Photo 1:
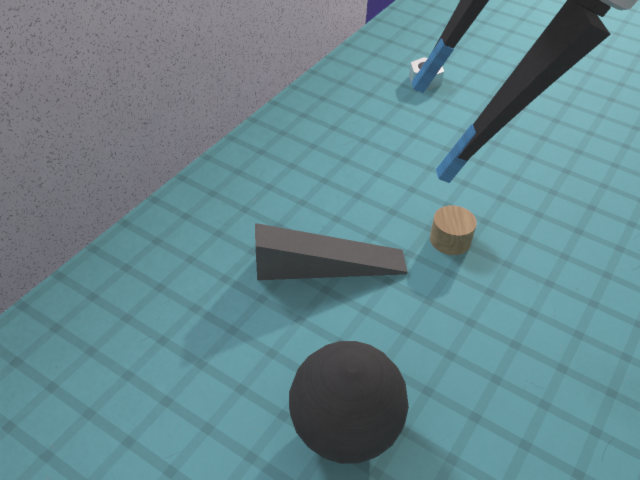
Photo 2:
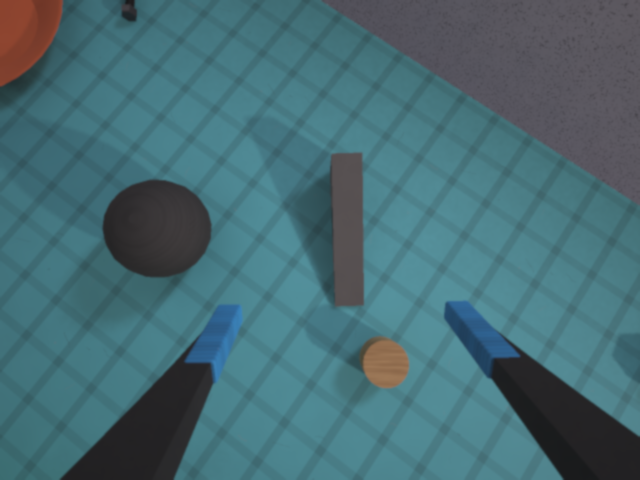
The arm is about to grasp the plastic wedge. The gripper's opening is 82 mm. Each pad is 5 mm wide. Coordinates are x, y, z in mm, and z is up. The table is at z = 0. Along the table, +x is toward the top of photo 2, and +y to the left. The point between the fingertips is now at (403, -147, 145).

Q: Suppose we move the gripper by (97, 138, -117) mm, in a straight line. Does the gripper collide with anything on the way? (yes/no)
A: yes

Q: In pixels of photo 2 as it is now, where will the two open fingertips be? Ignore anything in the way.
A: (106, 179) and (210, 177)

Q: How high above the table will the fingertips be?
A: 28 mm

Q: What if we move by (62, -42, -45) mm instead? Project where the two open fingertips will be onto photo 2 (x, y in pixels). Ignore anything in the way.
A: (338, 196) and (482, 194)

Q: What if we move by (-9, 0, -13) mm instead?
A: (248, 332) and (434, 329)

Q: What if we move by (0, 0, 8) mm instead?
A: (237, 314) and (452, 311)

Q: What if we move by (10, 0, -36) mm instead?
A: (258, 288) and (416, 285)
